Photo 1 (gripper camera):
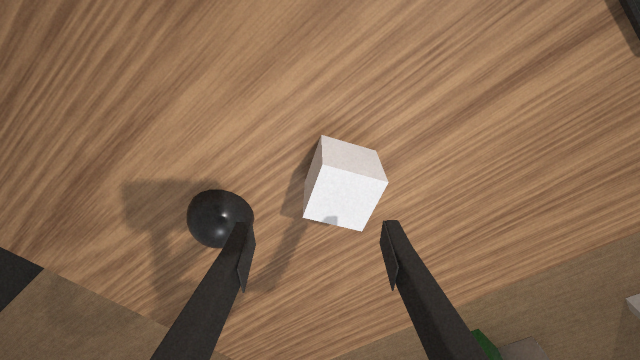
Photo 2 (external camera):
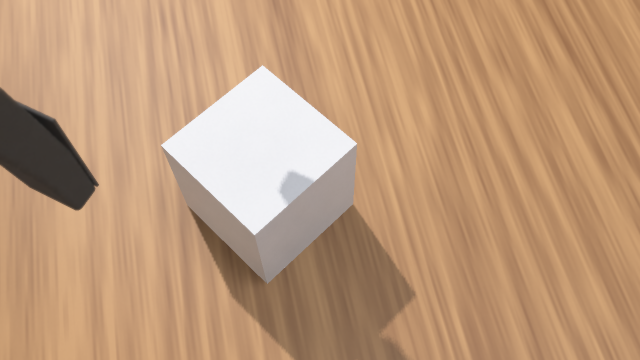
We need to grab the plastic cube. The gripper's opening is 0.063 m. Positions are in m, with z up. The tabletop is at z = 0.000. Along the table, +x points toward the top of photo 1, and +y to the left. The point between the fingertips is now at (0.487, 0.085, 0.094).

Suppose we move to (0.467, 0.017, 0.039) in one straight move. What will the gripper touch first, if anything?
The plastic cube

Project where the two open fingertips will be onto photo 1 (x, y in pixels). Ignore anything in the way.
(368, 198) and (458, 197)

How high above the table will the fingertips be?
0.039 m

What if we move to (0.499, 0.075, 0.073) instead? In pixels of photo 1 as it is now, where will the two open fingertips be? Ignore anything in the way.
(276, 189) and (394, 187)

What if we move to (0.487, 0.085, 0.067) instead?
(262, 200) and (372, 199)
